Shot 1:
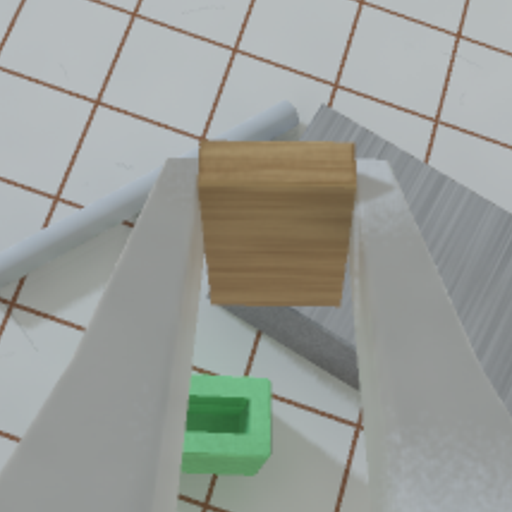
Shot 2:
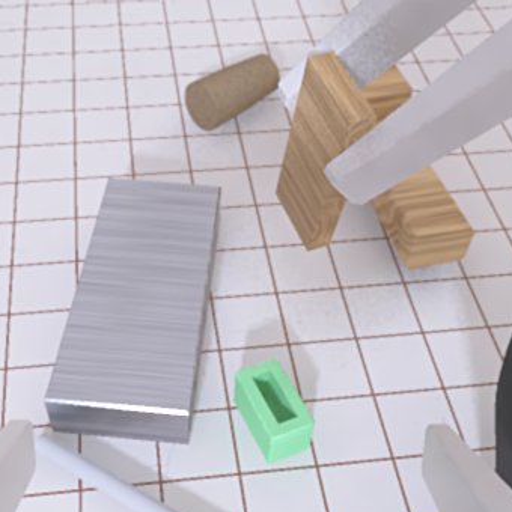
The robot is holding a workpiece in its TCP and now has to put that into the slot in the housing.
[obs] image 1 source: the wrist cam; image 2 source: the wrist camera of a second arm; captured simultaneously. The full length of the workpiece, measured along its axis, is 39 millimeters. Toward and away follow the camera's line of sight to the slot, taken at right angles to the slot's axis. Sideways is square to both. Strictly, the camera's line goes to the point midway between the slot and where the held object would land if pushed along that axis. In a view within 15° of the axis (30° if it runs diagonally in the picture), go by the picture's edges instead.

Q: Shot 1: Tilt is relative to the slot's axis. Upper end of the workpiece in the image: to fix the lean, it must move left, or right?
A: right
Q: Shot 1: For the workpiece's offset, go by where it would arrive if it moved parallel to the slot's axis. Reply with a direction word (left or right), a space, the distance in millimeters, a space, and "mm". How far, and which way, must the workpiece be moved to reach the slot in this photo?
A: left 1.2 mm
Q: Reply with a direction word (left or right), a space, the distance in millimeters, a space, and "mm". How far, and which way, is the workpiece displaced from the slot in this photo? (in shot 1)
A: right 1.2 mm
